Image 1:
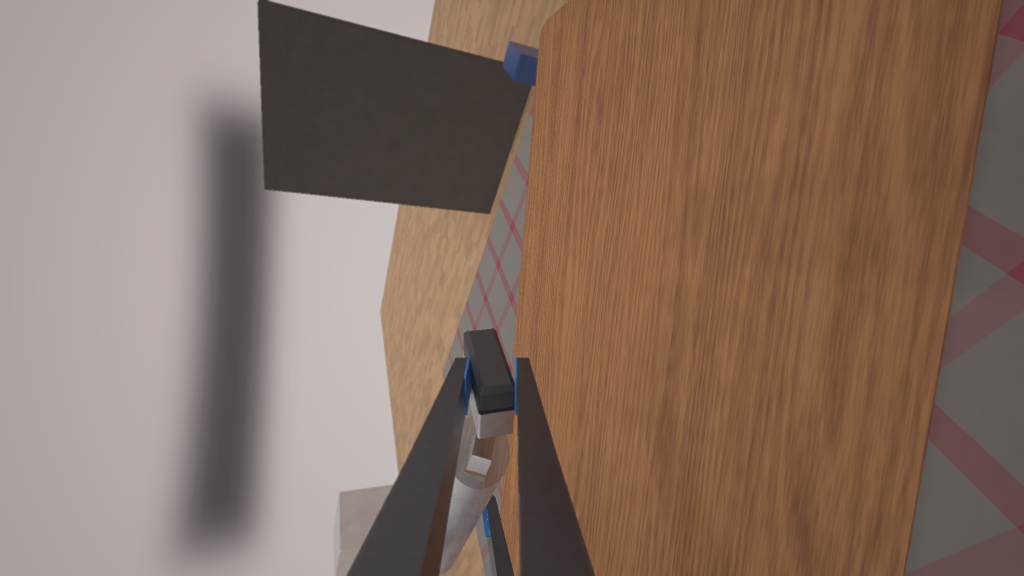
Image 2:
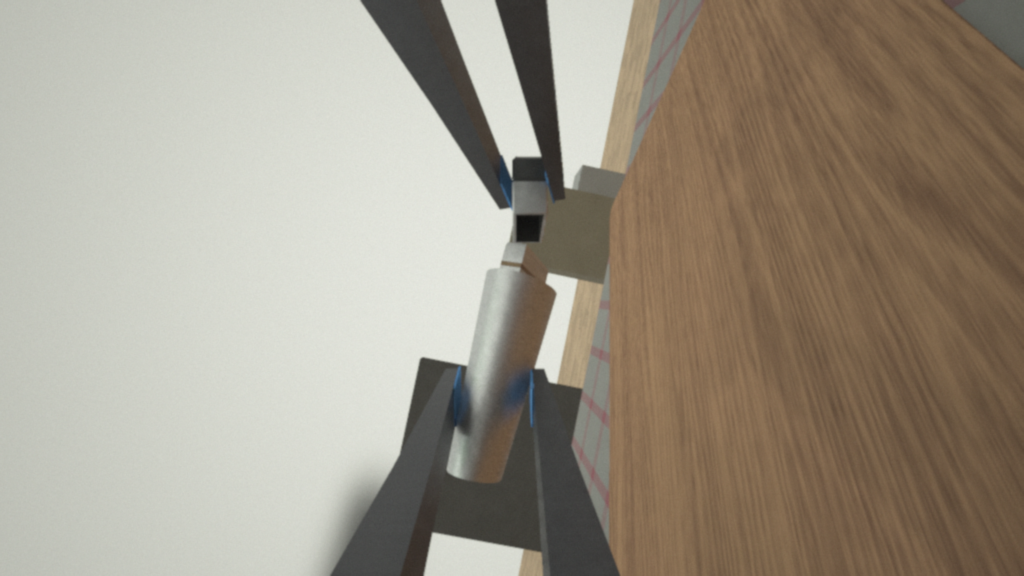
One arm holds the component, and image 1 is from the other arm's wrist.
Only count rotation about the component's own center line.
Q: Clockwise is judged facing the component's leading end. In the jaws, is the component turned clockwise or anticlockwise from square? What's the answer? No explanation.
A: clockwise

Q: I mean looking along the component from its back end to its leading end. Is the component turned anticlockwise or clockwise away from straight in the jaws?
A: anticlockwise

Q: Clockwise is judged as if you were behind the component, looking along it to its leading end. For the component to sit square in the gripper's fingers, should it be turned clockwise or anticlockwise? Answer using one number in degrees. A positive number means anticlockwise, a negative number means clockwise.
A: -20
